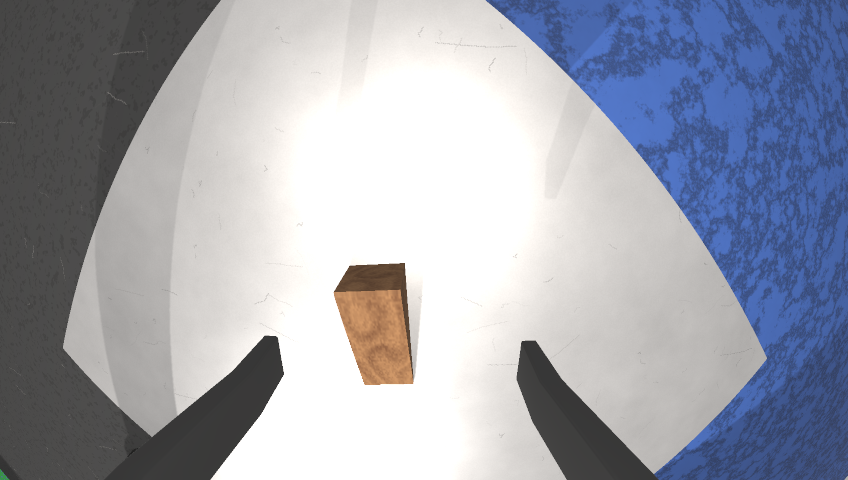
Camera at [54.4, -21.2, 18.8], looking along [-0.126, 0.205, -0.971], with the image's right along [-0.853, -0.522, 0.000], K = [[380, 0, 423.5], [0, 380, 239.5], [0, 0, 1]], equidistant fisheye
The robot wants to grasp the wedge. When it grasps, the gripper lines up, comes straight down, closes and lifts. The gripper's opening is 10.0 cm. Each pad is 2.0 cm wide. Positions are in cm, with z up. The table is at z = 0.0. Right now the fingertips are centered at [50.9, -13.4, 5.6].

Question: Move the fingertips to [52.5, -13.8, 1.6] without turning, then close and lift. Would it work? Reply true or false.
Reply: true

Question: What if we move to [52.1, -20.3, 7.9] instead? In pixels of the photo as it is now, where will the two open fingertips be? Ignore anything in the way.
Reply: [308, 214] and [625, 218]

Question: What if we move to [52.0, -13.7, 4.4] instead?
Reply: [271, 326] and [497, 331]

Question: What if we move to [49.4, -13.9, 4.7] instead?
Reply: [321, 356] and [546, 356]
